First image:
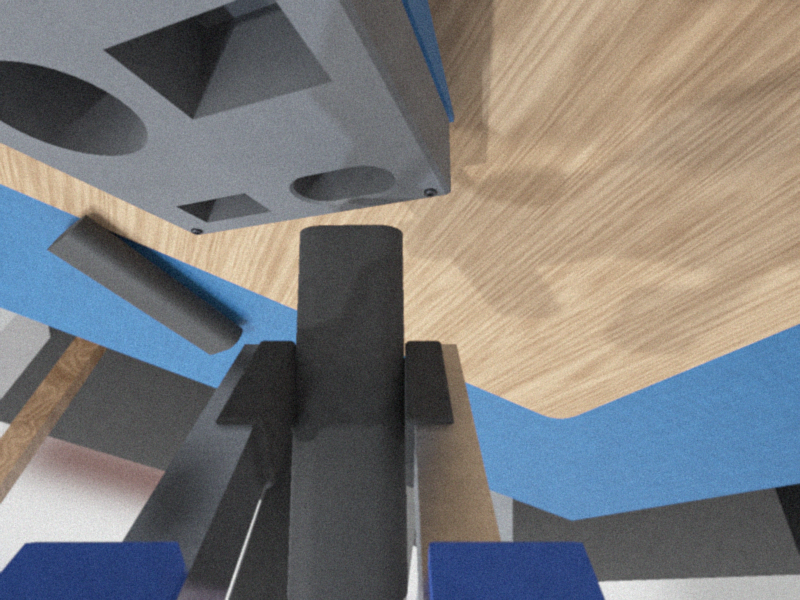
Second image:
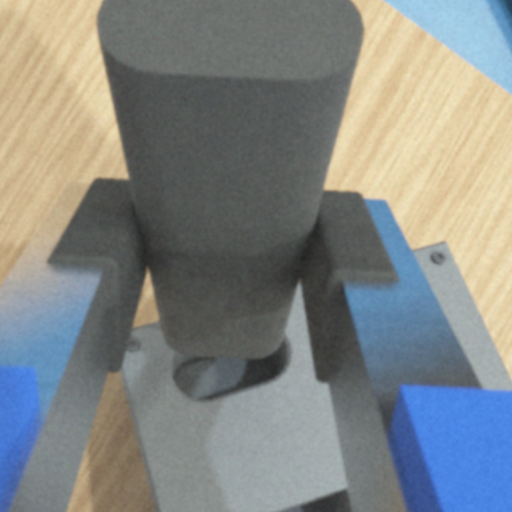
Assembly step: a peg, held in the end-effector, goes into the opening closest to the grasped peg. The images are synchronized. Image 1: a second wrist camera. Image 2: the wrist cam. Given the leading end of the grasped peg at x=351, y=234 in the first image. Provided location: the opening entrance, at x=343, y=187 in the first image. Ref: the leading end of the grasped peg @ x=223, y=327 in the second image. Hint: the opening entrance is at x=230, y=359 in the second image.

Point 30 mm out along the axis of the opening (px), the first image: x=340, y=279
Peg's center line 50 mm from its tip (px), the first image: x=350, y=397
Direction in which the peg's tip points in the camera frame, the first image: [-0.01, -0.98, 0.20]
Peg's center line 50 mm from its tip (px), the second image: x=225, y=233
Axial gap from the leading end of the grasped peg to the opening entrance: 13.8 mm
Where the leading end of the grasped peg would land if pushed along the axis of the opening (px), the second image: x=222, y=342
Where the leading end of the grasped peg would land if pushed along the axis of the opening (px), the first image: x=352, y=194
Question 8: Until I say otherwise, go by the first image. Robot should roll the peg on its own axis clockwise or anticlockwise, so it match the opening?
anticlockwise
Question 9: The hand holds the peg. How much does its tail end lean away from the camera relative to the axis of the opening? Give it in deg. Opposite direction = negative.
2
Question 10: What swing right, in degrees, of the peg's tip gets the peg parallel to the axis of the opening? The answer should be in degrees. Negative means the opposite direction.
1
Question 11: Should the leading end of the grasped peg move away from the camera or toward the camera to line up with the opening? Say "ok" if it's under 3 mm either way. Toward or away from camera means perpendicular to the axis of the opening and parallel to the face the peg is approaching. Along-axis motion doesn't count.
Toward
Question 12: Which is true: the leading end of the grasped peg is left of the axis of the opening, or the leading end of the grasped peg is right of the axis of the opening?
Right
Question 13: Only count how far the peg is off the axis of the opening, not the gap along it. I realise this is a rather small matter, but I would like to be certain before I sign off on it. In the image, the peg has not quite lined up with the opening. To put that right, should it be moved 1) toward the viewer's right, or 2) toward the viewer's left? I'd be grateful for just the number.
2
